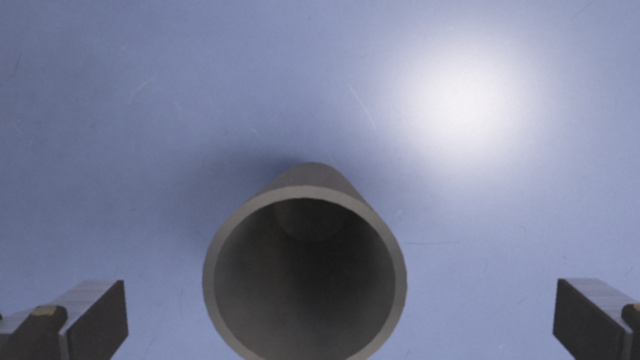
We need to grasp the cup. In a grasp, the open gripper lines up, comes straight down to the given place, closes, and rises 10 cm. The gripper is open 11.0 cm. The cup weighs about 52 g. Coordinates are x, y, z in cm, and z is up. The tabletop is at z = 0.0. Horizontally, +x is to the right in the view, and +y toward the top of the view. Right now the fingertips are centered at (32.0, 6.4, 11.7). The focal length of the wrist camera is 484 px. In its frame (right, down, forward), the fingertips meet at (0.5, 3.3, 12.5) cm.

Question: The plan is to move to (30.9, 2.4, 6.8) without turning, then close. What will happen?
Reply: It slips out as the fingers close.

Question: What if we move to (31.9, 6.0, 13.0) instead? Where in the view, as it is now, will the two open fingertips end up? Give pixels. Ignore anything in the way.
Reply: (104, 351) and (576, 350)
